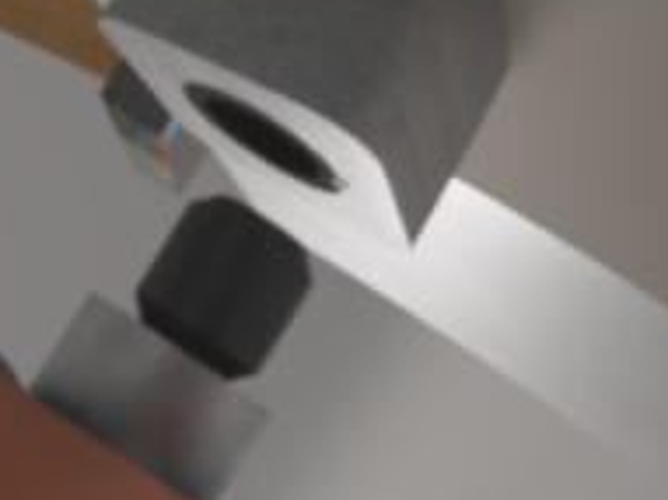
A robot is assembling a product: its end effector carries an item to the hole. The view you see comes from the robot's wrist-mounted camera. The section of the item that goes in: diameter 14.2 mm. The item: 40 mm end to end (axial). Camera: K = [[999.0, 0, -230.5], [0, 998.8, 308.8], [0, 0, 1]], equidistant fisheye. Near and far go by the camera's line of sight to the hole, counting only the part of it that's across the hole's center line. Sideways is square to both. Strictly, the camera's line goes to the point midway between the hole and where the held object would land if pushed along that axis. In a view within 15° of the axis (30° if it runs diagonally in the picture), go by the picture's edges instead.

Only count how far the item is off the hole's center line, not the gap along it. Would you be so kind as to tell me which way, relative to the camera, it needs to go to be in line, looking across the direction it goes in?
Away from the camera
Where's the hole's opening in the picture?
[262, 138]
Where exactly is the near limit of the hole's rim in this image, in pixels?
[269, 123]
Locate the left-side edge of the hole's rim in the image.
[204, 100]
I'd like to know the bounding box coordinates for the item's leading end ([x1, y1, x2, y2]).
[219, 194, 307, 253]
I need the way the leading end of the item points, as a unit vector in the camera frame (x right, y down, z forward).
[0.51, -0.84, -0.19]
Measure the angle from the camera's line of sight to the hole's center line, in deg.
77°
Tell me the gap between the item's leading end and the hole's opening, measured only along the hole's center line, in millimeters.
9 mm
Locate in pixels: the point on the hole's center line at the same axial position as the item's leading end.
[216, 212]
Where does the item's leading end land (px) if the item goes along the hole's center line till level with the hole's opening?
[313, 140]
